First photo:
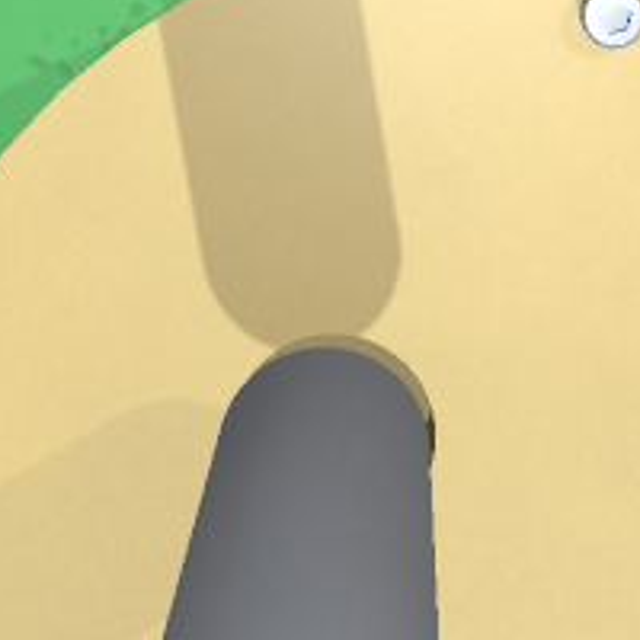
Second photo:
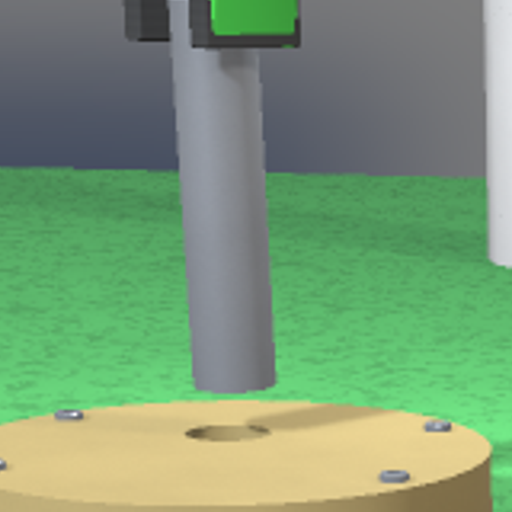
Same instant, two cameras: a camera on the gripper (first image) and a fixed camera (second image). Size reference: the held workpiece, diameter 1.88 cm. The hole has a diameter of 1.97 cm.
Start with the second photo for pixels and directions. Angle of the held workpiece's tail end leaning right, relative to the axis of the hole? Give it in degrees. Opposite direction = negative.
-1
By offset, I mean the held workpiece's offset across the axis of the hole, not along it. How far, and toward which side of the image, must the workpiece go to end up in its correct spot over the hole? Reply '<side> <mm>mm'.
left 1.9mm
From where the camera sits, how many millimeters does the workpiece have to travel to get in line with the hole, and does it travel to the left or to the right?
1.9 mm, to the left
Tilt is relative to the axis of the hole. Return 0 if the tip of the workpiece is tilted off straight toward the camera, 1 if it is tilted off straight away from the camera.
1
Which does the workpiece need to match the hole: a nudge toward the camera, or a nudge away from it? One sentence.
It needs a nudge toward the camera.
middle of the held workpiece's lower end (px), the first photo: (323, 451)
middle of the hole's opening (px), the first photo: (333, 436)
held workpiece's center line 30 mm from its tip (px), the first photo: (306, 607)
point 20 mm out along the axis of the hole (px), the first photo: (318, 512)
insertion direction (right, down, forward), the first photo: [0.00, 0.00, 1.00]
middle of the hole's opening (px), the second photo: (228, 433)
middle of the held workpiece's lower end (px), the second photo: (235, 384)
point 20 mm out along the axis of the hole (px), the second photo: (225, 349)
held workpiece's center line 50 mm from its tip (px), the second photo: (222, 173)
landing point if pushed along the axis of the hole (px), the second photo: (236, 431)
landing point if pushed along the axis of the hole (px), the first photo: (331, 411)
